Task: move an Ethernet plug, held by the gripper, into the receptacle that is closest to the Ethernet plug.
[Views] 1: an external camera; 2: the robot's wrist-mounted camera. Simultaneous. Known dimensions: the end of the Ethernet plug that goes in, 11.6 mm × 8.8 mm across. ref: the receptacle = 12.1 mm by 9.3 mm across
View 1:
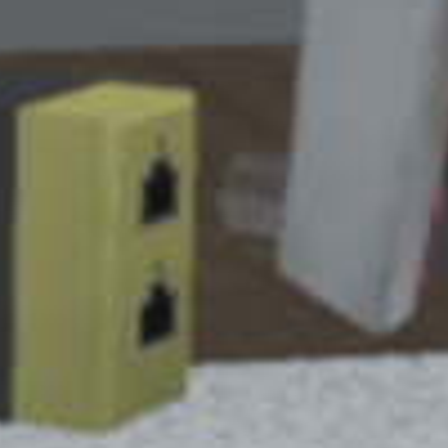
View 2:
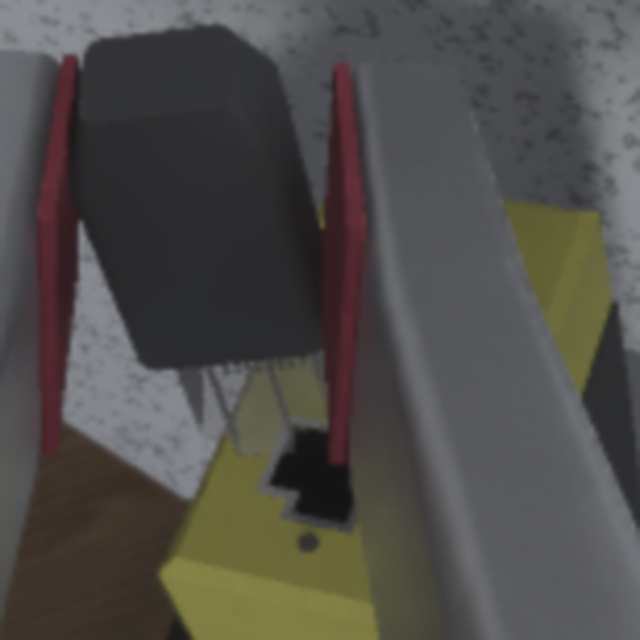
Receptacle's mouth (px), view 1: [159, 196]
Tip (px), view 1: [236, 193]
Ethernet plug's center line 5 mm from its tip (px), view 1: [266, 196]
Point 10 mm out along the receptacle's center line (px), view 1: [218, 203]
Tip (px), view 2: [266, 403]
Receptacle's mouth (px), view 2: [339, 467]
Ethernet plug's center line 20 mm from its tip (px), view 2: [222, 273]
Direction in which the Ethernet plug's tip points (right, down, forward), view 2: [0.21, 0.67, 0.71]
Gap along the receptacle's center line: 11.0 mm
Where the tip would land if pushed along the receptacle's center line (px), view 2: [290, 466]
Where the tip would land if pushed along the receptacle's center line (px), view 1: [173, 185]
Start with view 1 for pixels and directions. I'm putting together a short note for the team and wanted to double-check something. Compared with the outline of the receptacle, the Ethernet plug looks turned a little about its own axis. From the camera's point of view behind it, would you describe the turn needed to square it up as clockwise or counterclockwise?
Clockwise
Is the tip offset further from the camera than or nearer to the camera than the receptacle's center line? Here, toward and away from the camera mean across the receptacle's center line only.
Further
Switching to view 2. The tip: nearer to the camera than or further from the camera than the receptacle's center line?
Further
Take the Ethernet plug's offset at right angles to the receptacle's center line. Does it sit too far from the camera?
Yes.
